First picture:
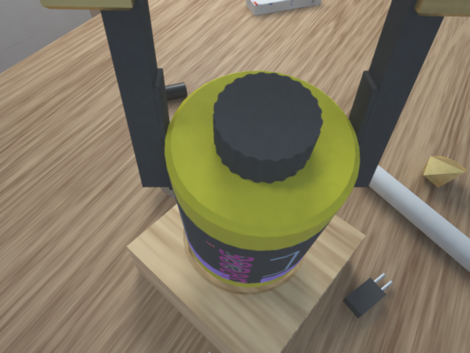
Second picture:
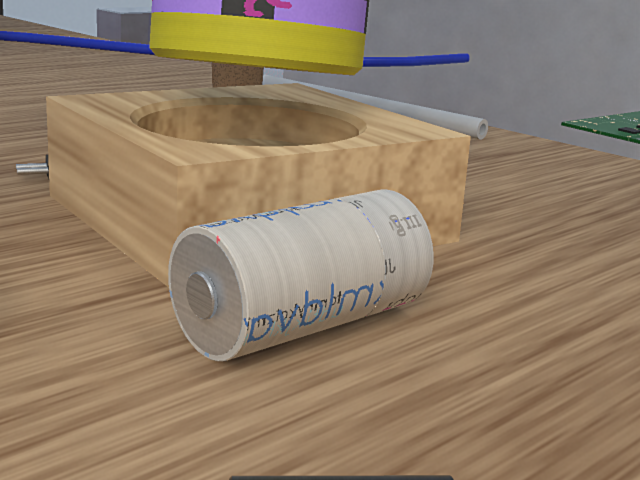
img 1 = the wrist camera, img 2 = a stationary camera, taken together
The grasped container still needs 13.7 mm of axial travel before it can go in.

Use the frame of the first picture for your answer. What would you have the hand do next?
Swing the grasped container's rear end 9° away from the camera, pivoting on its leading end. Shift the grasped container 3.8 mm away from the camera. Then push it straight in.
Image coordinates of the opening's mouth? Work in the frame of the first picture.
(245, 232)
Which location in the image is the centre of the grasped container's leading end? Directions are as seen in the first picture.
(247, 225)
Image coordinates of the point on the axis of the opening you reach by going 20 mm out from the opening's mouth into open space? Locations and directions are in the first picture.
(248, 211)
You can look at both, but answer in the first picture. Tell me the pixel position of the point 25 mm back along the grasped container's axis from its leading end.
(251, 204)
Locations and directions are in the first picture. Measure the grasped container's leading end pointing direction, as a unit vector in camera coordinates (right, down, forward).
[-0.03, 0.46, 0.89]
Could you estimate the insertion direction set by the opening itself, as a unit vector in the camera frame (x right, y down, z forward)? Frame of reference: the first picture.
[-0.03, 0.60, 0.80]
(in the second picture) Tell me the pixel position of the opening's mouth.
(249, 119)
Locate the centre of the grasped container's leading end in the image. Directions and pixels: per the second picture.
(256, 66)
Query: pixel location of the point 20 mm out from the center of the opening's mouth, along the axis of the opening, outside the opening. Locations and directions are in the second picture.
(252, 43)
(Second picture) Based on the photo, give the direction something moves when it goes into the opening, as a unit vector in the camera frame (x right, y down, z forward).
[-0.06, 0.95, 0.32]
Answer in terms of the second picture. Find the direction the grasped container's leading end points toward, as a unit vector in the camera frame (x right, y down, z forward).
[-0.09, 0.98, 0.17]
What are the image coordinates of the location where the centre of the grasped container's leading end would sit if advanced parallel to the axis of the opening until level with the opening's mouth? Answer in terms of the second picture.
(254, 116)
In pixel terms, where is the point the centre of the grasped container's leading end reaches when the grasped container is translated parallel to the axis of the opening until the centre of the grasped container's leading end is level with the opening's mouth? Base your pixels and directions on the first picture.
(245, 239)
